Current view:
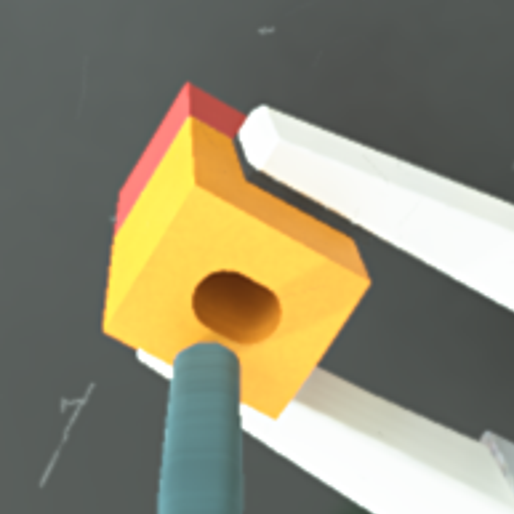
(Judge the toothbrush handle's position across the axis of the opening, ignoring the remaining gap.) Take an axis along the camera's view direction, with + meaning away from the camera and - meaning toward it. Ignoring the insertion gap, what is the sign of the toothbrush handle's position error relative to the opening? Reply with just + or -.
+

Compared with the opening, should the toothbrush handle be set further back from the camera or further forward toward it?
Further forward

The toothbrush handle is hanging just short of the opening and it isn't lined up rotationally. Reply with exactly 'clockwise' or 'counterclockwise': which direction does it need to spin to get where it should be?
clockwise

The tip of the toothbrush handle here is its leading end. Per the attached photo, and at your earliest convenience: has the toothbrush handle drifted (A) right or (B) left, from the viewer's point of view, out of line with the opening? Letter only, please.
B

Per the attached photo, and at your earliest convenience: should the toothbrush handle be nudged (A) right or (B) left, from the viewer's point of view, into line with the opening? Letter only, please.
A

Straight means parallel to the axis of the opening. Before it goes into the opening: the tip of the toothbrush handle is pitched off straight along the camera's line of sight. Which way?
Away from the lens

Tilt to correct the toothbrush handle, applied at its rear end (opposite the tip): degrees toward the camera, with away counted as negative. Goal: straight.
-1.6°

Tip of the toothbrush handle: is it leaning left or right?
Right.

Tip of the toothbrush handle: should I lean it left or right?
Left.

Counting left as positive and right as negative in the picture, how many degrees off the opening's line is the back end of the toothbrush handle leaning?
2.3°
